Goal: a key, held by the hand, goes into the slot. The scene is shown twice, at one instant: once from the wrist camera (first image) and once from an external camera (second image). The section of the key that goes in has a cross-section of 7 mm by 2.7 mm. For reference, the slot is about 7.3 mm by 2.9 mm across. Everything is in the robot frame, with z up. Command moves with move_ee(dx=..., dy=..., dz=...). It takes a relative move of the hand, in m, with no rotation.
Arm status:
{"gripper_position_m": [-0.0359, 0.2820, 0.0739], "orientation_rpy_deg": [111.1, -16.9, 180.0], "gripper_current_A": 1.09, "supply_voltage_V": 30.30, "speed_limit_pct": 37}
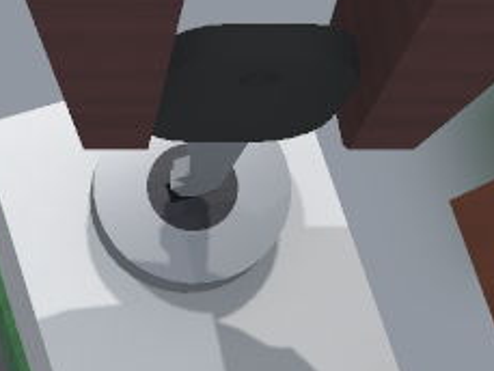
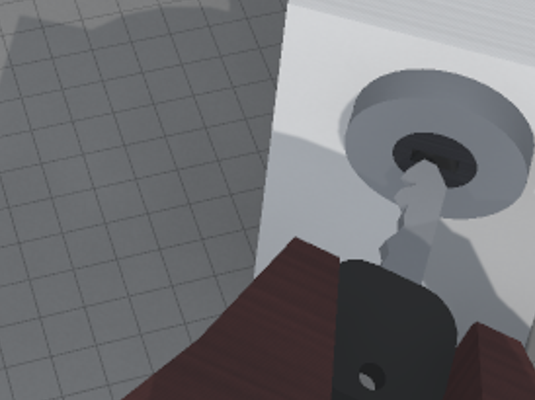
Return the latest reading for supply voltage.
30.30 V

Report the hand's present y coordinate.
0.2820 m
